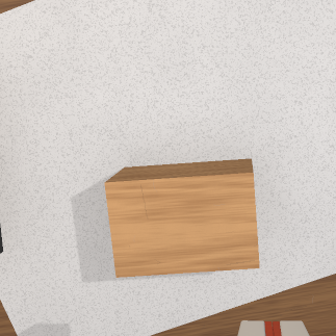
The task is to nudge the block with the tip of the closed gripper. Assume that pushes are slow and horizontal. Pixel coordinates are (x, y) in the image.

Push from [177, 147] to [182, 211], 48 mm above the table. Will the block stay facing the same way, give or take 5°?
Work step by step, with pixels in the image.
In the image, it goes mostly down.
The center of mass is at [187, 214]. Projected to the push's height, it's at [184, 224].
The push's line passes through the center of mass.
Pushing down, through the center of mass, slides it with almost no turn.
Answer: Yes
